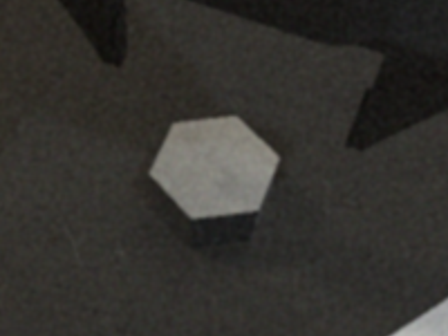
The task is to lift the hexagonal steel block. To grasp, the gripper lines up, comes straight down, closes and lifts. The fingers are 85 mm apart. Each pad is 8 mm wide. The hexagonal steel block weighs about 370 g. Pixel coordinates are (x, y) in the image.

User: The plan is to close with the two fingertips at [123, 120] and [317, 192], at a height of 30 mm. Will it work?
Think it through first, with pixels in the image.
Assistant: Way in: clear.
Between the pads: nothing. They close 5 mm short of it.
Answer: No.
